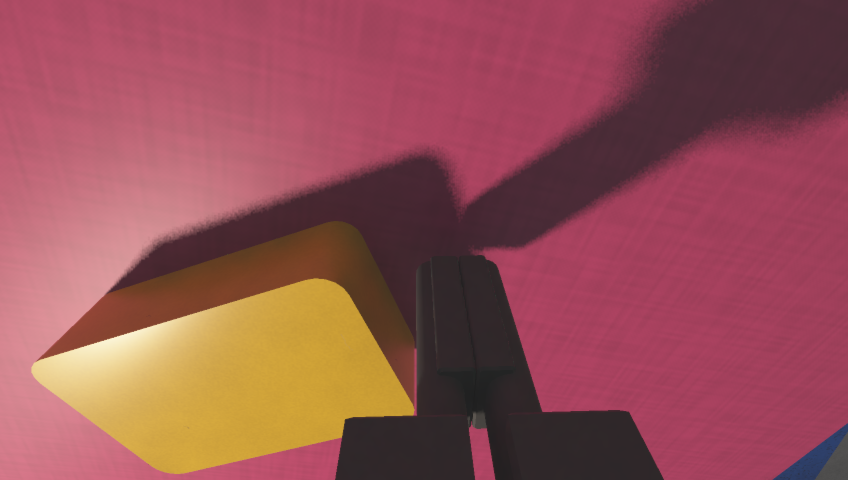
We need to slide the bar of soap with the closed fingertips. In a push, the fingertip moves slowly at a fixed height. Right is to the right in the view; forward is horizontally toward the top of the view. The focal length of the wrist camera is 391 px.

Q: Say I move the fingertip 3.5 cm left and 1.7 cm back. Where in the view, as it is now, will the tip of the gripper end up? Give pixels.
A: (335, 330)

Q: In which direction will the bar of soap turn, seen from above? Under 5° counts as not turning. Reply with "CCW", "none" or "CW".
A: none
